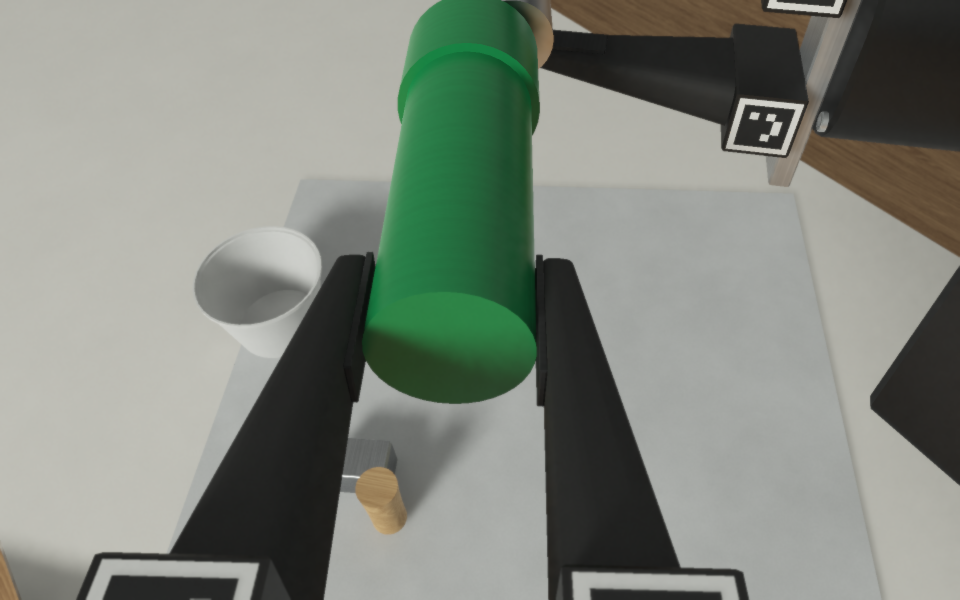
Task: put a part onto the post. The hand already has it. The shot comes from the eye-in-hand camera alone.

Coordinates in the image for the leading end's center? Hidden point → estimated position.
(472, 56)
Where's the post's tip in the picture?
(511, 41)
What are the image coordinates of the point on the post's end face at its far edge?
(509, 78)
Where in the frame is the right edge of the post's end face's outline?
(553, 42)
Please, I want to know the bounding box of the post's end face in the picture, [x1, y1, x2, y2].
[469, 0, 553, 78]
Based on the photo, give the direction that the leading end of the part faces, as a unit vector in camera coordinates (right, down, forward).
[0.03, -0.72, 0.69]
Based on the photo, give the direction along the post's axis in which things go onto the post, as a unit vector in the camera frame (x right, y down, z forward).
[0.02, -0.74, 0.67]
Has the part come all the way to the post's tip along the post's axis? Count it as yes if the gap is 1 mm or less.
No
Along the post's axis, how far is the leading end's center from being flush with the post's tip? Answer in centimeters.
0.35 cm
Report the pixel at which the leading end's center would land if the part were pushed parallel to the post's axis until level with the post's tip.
(473, 49)
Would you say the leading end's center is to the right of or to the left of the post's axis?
Left
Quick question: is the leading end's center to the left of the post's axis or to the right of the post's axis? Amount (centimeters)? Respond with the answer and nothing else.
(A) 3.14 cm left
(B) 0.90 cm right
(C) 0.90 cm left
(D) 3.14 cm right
C
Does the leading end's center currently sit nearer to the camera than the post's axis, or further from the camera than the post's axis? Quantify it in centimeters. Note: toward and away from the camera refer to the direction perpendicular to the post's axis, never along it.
0.24 cm further
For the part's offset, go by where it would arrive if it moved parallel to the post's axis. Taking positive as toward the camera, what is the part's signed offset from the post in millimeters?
-2.4 mm
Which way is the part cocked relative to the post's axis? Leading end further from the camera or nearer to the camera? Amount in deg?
2° further
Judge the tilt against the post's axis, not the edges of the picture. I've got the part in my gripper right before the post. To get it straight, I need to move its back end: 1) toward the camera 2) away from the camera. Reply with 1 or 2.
2
